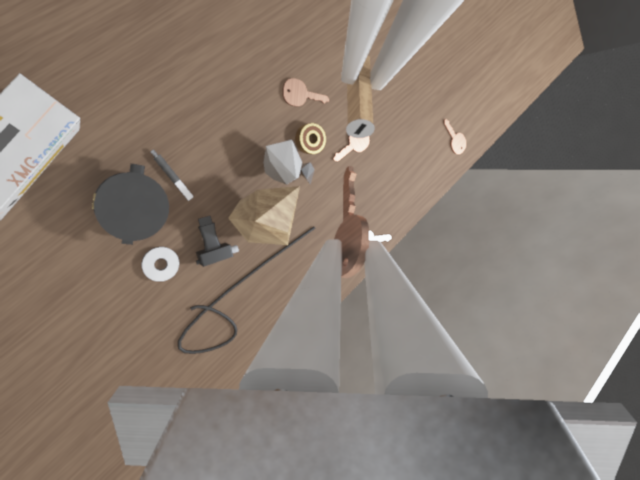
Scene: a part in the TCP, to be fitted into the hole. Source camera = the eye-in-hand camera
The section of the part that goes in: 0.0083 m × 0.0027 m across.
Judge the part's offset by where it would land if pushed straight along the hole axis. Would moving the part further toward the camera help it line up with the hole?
Yes
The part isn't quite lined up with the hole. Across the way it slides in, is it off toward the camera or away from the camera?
away
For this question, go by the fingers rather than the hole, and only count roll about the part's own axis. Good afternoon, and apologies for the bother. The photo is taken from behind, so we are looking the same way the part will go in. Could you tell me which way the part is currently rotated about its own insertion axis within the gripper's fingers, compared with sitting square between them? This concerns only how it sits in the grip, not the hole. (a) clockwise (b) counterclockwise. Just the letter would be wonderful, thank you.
a
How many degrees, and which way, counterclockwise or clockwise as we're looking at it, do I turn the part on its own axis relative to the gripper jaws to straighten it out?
28 degrees counterclockwise
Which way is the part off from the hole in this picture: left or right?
left
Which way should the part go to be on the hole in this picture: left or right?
right
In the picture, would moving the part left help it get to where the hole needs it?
No
